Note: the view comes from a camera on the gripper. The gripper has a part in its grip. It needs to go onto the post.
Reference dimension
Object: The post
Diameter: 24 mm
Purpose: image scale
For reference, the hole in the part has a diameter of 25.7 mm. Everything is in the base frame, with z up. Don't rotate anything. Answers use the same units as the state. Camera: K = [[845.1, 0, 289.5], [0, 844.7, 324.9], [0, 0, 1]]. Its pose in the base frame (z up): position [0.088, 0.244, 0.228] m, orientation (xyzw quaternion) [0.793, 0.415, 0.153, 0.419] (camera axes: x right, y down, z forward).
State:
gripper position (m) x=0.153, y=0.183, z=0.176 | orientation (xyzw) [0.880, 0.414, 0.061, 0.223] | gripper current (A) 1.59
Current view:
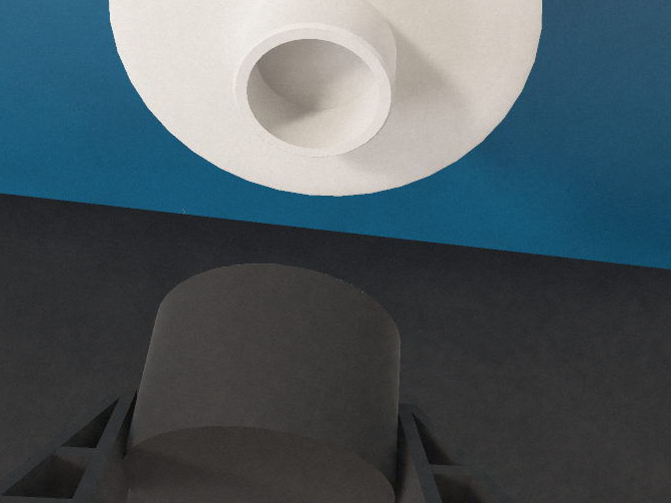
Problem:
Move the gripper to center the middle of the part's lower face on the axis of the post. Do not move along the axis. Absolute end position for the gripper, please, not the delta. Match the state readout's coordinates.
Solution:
x=0.148, y=0.187, z=0.176
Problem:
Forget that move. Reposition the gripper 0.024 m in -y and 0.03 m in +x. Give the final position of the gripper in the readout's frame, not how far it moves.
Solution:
x=0.183, y=0.159, z=0.176
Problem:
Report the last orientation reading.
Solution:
[0.880, 0.414, 0.061, 0.223]
